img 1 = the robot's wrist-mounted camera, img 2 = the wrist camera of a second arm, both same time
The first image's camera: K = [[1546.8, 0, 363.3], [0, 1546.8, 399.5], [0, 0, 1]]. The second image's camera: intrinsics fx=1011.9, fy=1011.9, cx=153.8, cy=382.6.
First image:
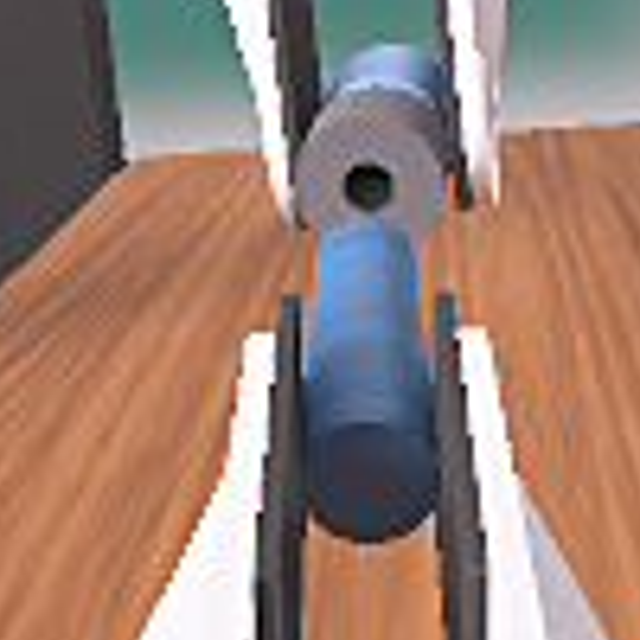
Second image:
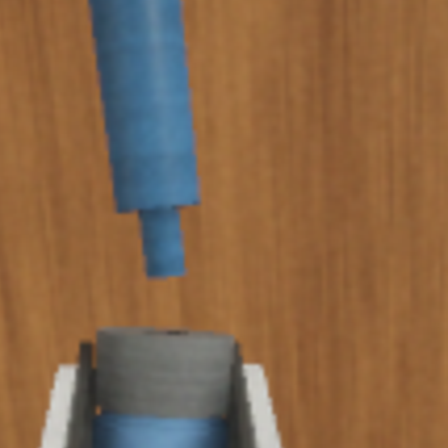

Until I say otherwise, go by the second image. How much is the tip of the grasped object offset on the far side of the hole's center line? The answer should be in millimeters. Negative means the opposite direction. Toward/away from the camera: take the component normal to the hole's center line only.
+2.2
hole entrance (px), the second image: [165, 332]
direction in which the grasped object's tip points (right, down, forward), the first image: [-0.01, -0.49, 0.87]
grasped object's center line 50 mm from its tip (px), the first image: [369, 482]

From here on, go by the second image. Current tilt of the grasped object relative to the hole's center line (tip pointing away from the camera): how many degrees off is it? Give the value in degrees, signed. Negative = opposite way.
+2

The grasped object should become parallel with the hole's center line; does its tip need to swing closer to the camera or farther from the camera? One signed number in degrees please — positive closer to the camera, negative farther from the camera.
+2
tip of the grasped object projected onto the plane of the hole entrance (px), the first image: [374, 205]
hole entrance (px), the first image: [368, 187]
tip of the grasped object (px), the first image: [364, 232]
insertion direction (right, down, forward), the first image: [0.15, -0.53, 0.83]

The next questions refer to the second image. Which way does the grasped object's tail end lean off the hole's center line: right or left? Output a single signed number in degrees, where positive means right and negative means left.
-9
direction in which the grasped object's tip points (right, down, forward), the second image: [0.11, 0.98, 0.15]
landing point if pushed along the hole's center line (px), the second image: [163, 330]
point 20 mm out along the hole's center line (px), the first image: [338, 272]
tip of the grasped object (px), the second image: [166, 276]
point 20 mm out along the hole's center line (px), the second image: [173, 164]
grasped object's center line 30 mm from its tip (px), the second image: [137, 23]
